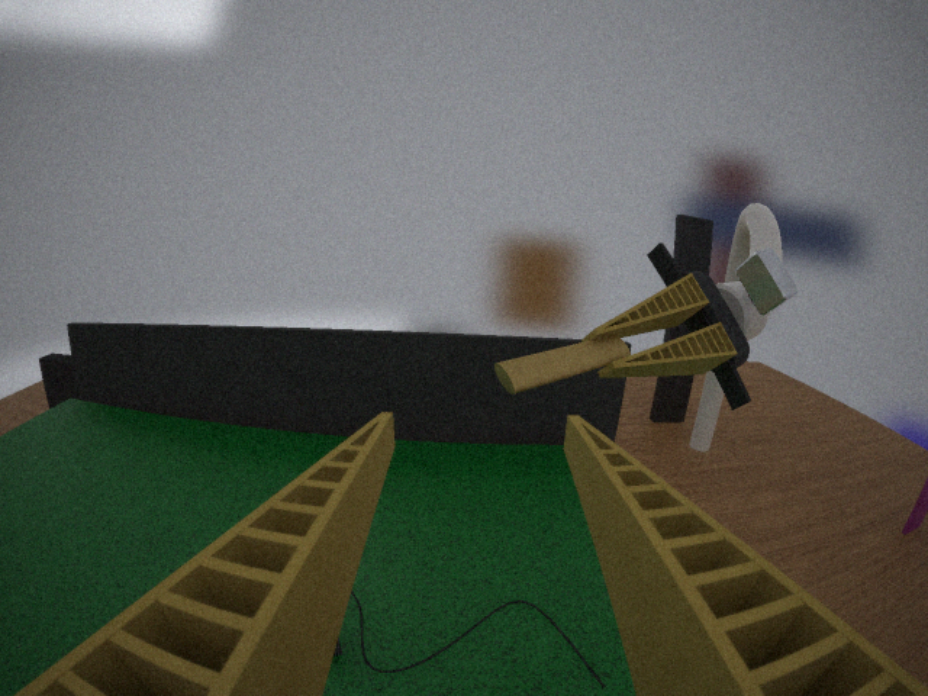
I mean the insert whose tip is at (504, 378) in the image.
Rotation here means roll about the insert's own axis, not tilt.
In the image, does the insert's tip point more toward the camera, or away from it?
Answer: toward
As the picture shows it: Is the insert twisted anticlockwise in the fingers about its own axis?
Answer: yes
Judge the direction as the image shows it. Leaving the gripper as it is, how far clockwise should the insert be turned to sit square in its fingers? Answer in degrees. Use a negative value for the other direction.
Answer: 15
